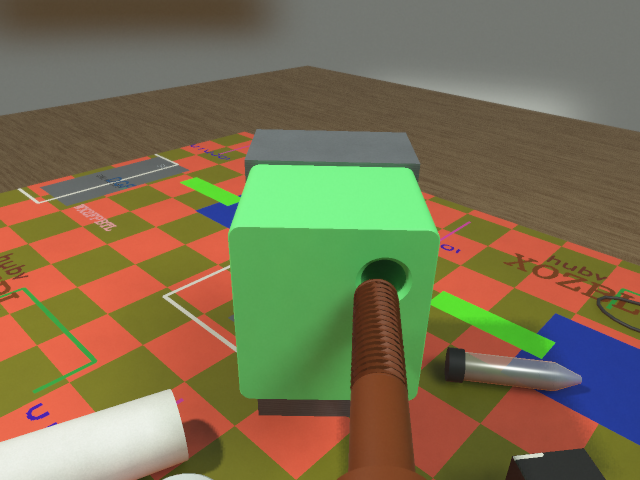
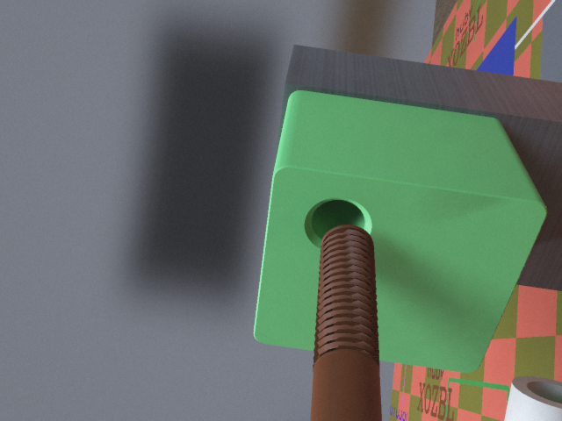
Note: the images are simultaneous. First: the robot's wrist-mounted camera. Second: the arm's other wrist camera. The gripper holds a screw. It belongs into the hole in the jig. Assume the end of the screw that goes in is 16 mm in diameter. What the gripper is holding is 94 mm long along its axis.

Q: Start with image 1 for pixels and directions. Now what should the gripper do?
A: Tilt the screw's back end 4° right, pivoting on its tip. Move the screw 0.4 cm right and 0.3 cm to the near side. Then push it straight in.
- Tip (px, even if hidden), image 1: (375, 296)
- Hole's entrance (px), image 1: (383, 282)
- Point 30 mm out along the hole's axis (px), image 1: (393, 335)
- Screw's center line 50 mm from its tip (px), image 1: (379, 402)
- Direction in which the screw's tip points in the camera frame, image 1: [0.07, -0.49, 0.87]
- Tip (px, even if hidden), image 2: (347, 243)
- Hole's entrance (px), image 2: (337, 226)
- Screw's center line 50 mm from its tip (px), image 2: (346, 382)
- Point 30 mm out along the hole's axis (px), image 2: (337, 291)
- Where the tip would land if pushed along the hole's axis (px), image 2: (347, 235)
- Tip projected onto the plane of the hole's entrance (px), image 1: (374, 289)
